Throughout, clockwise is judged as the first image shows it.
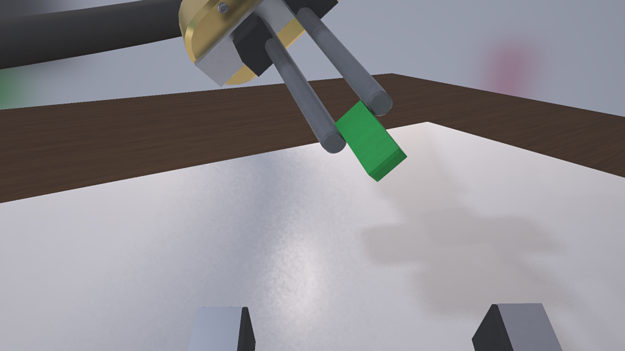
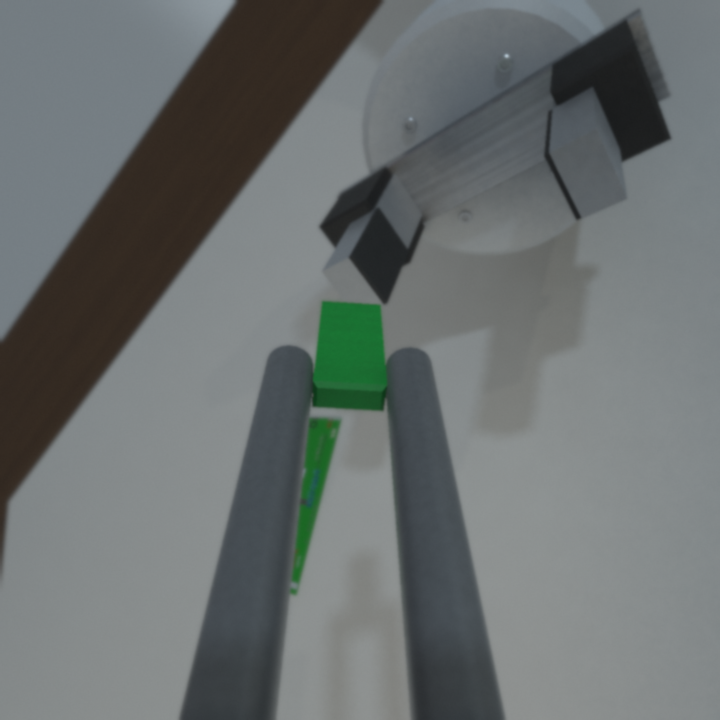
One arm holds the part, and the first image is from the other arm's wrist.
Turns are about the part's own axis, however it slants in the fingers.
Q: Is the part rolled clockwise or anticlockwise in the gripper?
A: Anticlockwise
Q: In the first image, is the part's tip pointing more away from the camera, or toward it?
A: Toward
